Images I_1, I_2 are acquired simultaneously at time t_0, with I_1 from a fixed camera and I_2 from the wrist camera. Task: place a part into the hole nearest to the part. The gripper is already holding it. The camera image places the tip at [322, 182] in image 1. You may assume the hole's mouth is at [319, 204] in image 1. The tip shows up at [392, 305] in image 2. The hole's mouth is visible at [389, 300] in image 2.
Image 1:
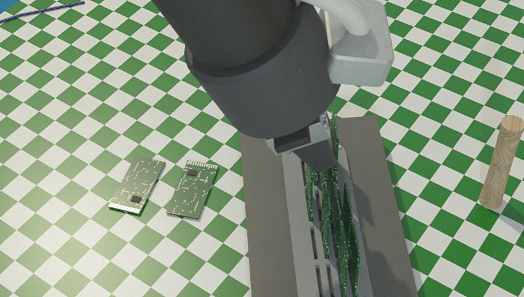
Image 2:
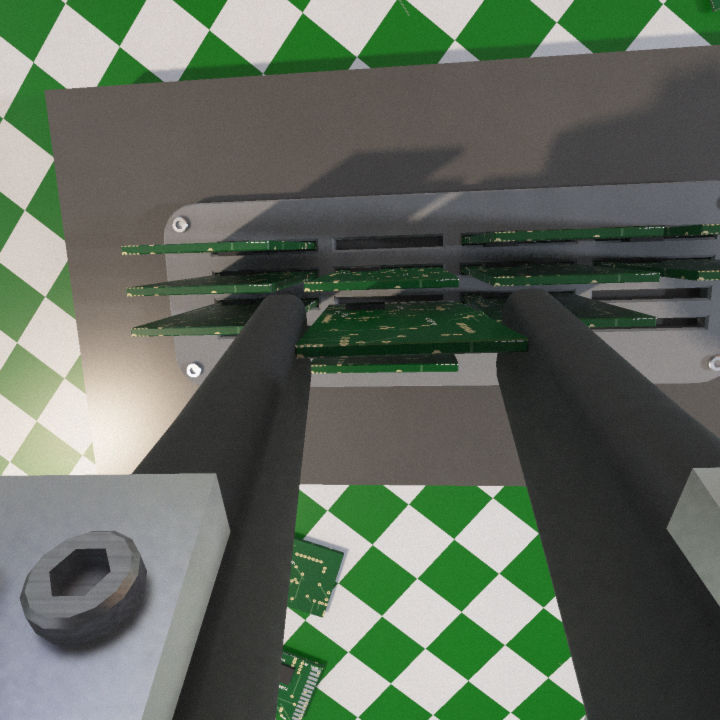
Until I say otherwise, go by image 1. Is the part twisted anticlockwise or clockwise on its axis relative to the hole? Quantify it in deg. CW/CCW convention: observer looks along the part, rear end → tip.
0 degrees
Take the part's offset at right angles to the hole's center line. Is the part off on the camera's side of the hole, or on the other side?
the camera's side
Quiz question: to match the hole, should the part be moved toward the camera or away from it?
Away from it
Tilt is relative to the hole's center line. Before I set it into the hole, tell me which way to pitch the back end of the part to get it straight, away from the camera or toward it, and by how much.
Away from the camera by 3°
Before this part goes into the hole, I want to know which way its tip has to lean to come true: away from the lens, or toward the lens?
Toward the lens
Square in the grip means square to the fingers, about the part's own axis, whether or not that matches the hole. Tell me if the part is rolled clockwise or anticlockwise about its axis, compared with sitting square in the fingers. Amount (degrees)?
1 degree anticlockwise
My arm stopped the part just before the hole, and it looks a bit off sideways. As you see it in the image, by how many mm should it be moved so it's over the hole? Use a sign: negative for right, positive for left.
+1.8 mm
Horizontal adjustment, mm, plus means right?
-1.8 mm
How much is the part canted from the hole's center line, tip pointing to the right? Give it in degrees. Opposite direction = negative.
-1
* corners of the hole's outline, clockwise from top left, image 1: [315, 190], [318, 189], [323, 219], [319, 220]
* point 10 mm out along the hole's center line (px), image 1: [319, 196]
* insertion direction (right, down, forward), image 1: [0.04, 0.66, 0.75]
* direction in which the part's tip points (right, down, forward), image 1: [0.02, 0.62, 0.79]
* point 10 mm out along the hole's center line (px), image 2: [388, 304]
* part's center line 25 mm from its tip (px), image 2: [397, 318]
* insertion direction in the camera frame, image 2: [0.09, -0.21, 0.97]
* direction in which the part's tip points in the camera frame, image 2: [0.03, -0.20, 0.98]
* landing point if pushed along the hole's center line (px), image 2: [394, 294]
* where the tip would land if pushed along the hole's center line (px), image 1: [321, 206]
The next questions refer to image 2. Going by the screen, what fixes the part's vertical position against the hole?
Bring it lower
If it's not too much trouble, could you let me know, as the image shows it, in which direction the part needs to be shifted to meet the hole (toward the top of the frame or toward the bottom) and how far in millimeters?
Toward the bottom of the frame, 1.6 mm
